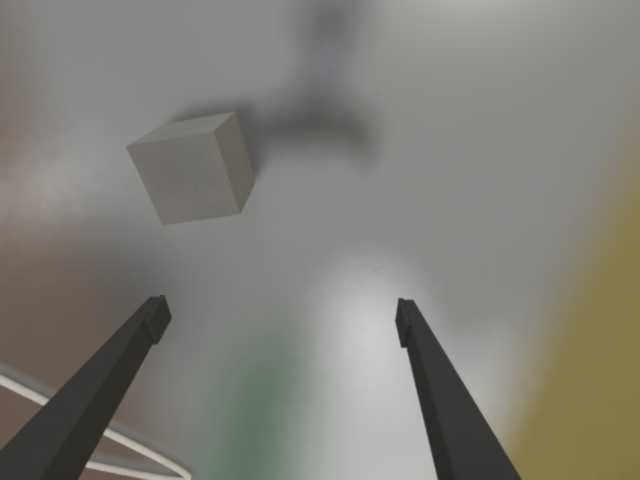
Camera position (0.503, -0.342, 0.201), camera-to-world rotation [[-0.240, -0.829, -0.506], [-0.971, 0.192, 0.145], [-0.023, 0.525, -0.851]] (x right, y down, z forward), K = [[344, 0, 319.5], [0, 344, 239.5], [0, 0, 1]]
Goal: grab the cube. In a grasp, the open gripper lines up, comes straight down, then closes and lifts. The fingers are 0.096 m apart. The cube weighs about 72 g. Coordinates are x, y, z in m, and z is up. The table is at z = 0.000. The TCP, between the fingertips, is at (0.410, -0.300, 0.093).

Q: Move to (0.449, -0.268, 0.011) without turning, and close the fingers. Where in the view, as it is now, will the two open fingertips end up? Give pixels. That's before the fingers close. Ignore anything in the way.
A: (145, 167) and (309, 168)

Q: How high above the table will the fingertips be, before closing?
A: 0.011 m

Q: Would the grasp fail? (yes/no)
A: no
